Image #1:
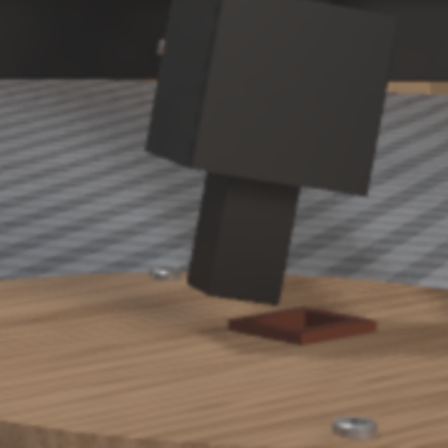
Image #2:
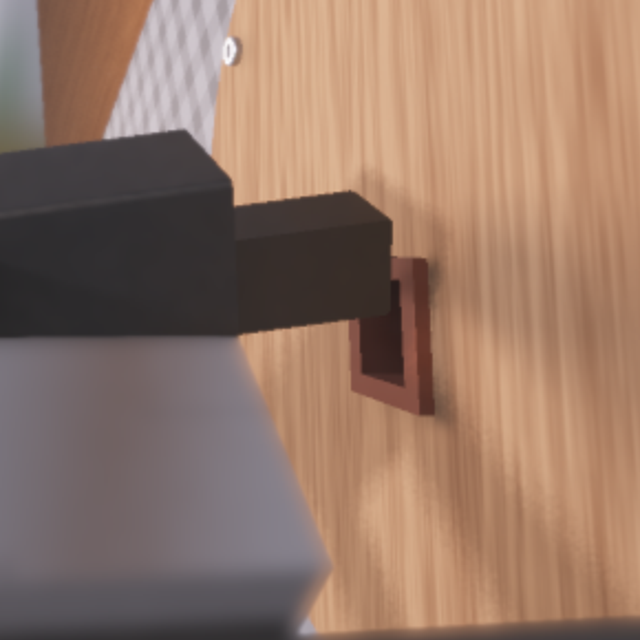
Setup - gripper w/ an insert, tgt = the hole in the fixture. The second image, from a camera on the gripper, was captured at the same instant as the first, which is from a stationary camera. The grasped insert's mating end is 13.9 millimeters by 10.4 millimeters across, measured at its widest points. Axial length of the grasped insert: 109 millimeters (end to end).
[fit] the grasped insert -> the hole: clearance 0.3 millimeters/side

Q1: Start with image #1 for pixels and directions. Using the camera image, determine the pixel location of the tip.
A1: [231, 295]
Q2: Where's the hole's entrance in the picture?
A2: [302, 319]
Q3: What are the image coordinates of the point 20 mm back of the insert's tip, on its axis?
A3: [252, 186]
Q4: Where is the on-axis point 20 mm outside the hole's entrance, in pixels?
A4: [303, 209]
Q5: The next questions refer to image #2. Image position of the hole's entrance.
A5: [379, 328]
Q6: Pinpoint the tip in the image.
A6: [372, 250]
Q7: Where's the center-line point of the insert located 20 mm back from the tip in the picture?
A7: [228, 269]
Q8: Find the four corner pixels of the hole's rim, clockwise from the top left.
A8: [357, 275], [399, 279], [404, 388], [361, 373]
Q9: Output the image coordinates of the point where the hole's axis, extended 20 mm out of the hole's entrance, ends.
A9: [245, 328]
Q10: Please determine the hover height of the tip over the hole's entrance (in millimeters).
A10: 4.6
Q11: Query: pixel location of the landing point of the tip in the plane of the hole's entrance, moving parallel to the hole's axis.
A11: [404, 250]
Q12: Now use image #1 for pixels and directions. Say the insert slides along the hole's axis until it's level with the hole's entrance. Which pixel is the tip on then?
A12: [231, 321]
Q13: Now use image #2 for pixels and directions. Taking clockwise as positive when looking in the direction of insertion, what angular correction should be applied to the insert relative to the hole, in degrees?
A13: -24.4°
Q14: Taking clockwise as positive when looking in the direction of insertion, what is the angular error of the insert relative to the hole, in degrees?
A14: 24.4°
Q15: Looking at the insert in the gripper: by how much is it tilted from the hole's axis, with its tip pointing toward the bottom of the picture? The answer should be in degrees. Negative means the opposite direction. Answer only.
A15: -8.1
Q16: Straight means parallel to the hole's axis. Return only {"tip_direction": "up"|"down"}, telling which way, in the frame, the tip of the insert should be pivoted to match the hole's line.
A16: {"tip_direction": "down"}
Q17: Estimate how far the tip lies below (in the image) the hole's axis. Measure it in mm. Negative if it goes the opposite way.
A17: -10.8
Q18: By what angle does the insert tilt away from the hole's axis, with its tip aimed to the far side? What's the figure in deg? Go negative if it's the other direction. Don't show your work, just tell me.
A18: -6.3
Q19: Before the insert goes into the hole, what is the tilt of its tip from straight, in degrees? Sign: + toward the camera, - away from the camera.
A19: +6.3°
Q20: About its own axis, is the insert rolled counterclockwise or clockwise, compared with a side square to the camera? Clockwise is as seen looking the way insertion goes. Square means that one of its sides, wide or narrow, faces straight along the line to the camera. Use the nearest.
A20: clockwise
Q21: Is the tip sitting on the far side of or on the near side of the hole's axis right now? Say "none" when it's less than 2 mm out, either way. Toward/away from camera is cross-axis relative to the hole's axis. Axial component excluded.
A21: near side
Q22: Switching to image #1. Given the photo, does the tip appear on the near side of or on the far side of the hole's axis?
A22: near side
